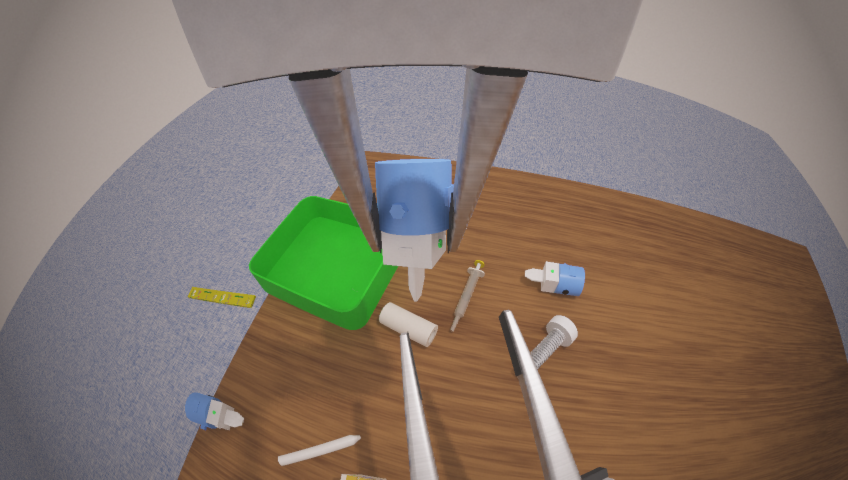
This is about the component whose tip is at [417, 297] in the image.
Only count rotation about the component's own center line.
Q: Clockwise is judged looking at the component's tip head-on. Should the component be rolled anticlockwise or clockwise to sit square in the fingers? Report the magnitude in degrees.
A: Clockwise, 17°

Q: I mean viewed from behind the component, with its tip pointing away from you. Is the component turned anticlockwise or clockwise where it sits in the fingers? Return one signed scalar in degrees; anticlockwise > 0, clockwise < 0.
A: -17
